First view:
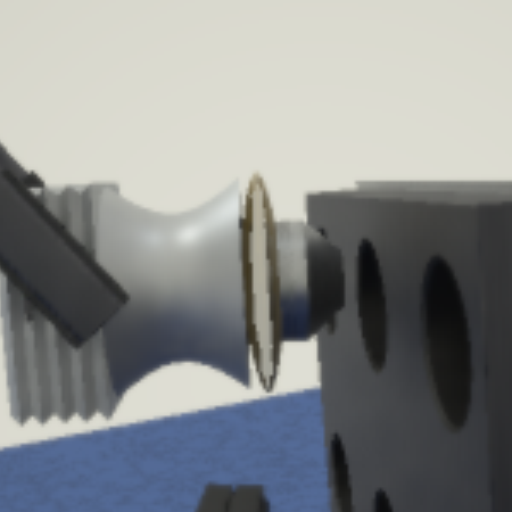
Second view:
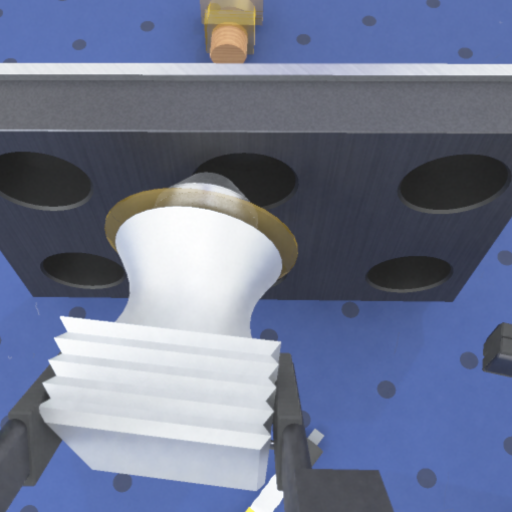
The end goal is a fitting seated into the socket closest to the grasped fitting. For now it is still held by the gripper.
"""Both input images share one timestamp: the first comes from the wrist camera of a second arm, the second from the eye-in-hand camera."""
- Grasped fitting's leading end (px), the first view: [342, 278]
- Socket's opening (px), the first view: [371, 305]
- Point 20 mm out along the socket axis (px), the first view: [293, 313]
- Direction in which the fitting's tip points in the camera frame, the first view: [1.00, -0.06, 0.05]
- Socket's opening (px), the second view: [244, 184]
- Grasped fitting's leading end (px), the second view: [211, 186]
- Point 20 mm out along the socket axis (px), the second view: [243, 239]
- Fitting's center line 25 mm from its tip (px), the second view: [199, 256]
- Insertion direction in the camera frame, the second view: [0.02, -0.91, 0.42]
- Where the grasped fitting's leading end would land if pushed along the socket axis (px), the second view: [211, 172]
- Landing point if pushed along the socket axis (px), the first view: [360, 276]

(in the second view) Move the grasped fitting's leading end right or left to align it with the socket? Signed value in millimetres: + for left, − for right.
-10.5

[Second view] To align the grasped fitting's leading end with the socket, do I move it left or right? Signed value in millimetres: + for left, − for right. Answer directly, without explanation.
-10.5

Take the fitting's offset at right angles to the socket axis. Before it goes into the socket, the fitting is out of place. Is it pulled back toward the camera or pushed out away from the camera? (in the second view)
Pulled back

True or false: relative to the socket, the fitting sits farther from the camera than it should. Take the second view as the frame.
False

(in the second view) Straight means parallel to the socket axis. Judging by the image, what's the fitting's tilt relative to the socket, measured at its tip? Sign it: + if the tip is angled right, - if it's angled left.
6°

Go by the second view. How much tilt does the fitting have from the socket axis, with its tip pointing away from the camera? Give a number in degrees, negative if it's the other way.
1

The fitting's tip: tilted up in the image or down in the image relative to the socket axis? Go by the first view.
Down
